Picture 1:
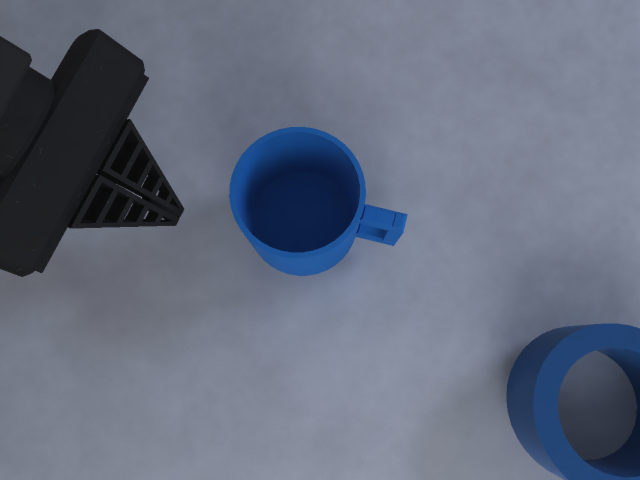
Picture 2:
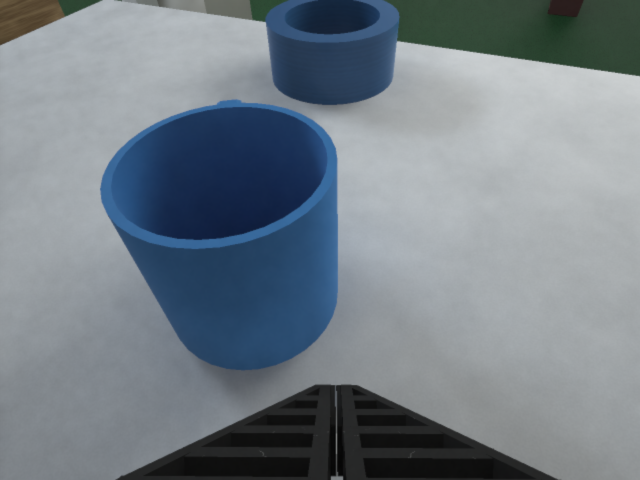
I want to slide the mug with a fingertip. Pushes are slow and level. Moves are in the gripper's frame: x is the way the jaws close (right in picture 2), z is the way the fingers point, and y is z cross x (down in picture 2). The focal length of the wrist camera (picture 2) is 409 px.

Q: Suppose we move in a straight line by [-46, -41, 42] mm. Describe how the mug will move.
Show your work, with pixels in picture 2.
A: The push goes from [336, 405] to [217, 256].
In picture 2, it goes mostly up.
The center of mass is at [243, 238]. Projected to the push's height, it's at [239, 220].
The push's line passes left of the center of mass.
Pushing up, left of the center of mass, turns it clockwise.
Answer: It slides, and turns clockwise by about 20° (seen from above).

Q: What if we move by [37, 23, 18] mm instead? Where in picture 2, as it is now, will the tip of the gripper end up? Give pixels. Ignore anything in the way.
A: [444, 448]

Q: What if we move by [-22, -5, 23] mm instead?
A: [274, 360]
